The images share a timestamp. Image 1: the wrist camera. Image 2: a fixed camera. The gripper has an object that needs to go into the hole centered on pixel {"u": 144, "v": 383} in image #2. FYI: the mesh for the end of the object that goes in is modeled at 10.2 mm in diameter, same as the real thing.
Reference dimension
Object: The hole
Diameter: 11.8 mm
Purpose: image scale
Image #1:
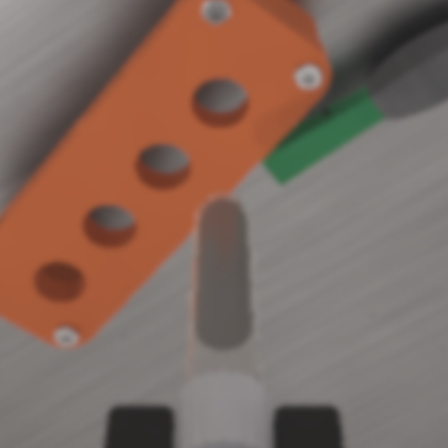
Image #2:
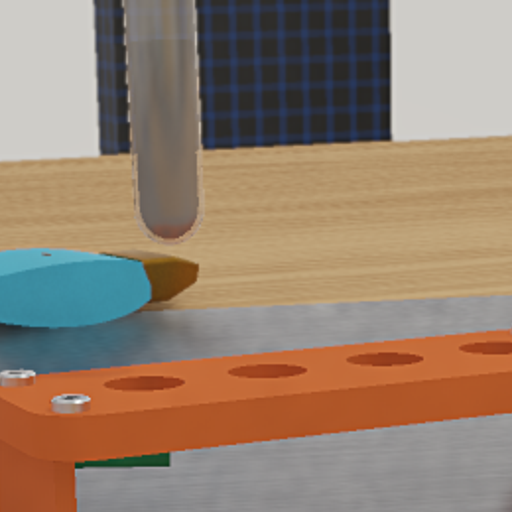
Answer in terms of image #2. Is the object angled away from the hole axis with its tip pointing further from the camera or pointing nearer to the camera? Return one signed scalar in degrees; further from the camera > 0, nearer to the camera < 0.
1

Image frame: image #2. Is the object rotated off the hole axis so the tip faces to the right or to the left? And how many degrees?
1 degree right

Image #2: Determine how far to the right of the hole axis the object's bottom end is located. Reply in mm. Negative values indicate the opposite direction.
4.5

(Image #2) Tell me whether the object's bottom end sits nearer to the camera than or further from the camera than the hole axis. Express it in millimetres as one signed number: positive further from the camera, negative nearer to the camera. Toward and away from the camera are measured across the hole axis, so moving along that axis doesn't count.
8.9
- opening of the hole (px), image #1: x=220, y=103
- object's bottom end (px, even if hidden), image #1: x=223, y=204
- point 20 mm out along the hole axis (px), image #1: x=219, y=162
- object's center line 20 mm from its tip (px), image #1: x=223, y=283
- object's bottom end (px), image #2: x=170, y=244
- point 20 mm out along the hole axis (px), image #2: x=139, y=244
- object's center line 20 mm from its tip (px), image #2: x=164, y=105
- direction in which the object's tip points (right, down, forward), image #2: [0.03, 0.97, 0.26]
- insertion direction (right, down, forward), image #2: [0.02, 0.97, 0.24]
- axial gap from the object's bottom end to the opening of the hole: 18.9 mm
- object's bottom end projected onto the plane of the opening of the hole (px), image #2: x=175, y=371
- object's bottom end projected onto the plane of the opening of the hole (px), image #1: x=223, y=145

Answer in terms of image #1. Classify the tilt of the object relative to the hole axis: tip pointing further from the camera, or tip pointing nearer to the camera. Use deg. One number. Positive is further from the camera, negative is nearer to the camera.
1
